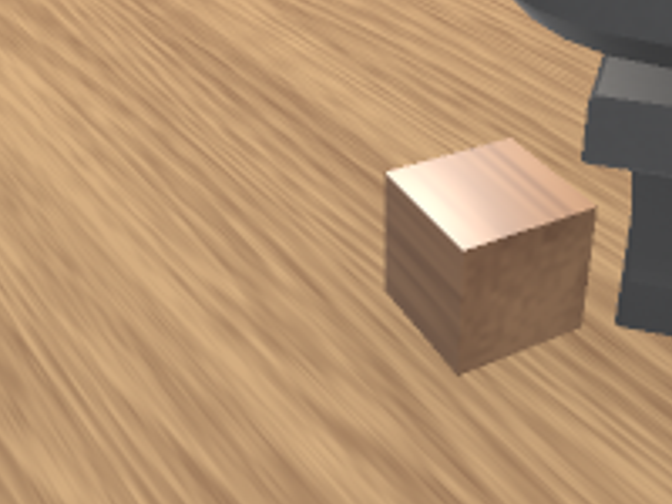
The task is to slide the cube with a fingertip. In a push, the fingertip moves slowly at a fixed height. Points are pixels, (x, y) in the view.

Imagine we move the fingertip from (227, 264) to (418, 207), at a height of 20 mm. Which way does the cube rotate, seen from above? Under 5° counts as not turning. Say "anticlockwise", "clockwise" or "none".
clockwise
